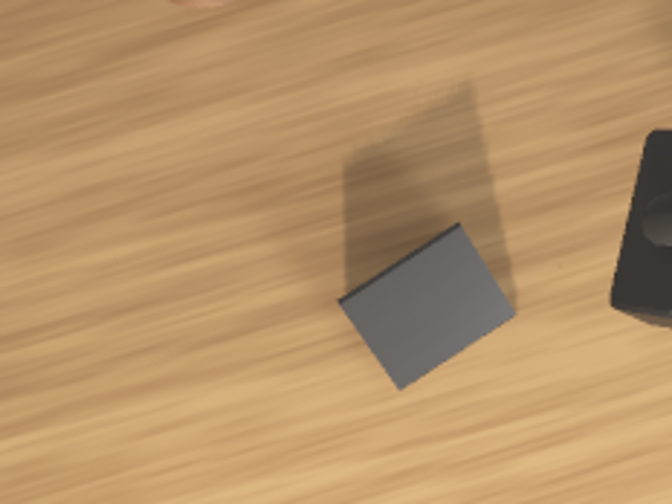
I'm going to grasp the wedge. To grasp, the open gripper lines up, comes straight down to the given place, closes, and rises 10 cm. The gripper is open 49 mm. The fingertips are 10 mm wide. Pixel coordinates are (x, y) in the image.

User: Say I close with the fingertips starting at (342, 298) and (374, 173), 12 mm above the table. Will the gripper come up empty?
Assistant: Yes
